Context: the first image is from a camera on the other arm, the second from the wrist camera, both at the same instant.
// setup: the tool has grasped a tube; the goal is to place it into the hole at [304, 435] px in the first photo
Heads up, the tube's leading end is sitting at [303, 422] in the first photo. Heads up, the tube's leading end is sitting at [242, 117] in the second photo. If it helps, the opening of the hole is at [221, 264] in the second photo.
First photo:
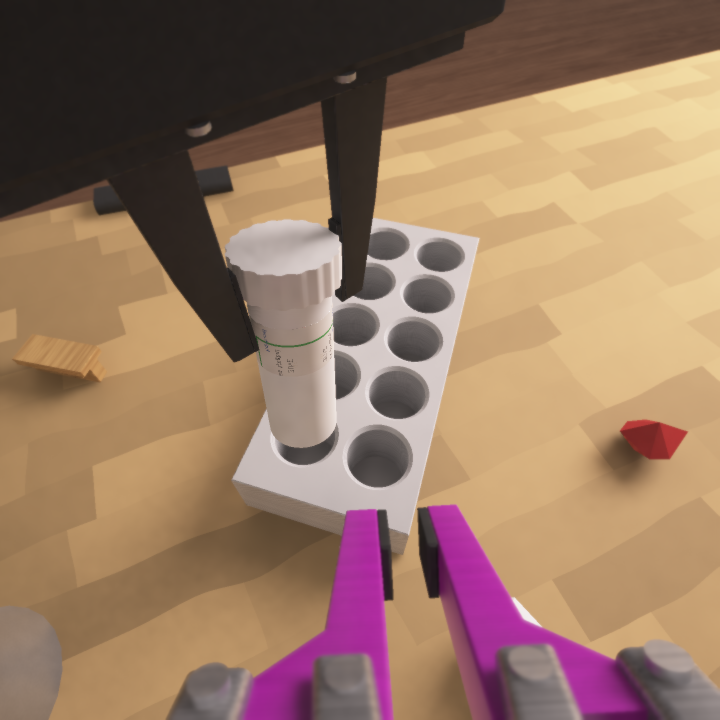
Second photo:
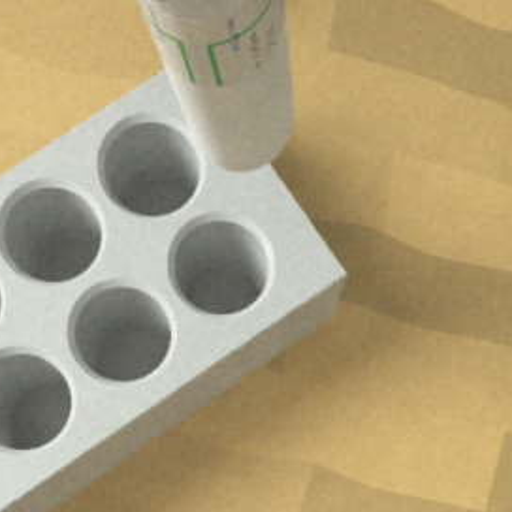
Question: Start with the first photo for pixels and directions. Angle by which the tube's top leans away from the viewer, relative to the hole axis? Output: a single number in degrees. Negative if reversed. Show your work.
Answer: If it were straight, the tube would be seen about 29° from end-on
It's seen about 40° from end-on
Its top leans 40 - 29 = 11° away from the viewer, so its tip points toward the viewer
Answer: +11
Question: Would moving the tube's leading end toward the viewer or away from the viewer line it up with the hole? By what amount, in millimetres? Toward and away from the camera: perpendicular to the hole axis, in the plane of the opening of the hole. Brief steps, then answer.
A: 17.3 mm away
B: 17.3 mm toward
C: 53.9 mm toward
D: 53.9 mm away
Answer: The first photo: tip at [303, 422], hole at [304, 435]
The second photo: tip at [242, 117], hole at [221, 264]
Let g be the gap along the axis, d the offset away from the first photo's camera, and s the offset to the right in the first photo
s ≈ 0.7 mm
In the first photo it looks 4.9 mm out along the axis: 0.46 g + 0.89 d = 4.9
In the second photo it looks 33.4 mm out along the axis: 0.43 g - 0.82 d + 0.38 s = 33.4
Solving: g = 44.1 mm, d = -17.3 mm
Answer: A
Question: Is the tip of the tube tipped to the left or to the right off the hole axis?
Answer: left
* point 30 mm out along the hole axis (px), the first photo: [297, 404]
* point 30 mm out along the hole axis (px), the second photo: [219, 213]
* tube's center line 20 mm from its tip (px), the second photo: [230, 69]
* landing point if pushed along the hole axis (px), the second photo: [240, 214]
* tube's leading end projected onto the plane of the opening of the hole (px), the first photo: [313, 466]
